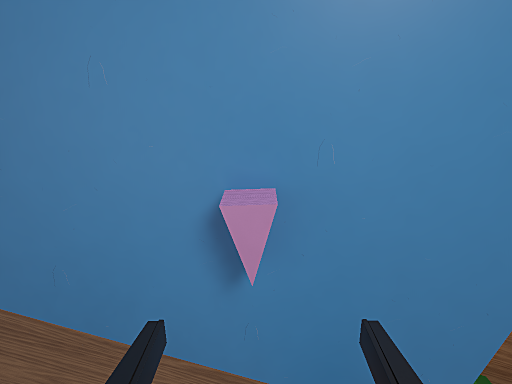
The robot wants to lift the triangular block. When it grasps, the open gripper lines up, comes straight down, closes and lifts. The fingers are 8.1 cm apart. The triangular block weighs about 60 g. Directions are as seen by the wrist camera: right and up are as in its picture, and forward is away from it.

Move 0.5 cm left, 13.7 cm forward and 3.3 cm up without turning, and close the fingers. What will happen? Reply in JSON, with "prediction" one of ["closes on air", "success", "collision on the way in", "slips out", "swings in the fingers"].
{"prediction": "success"}
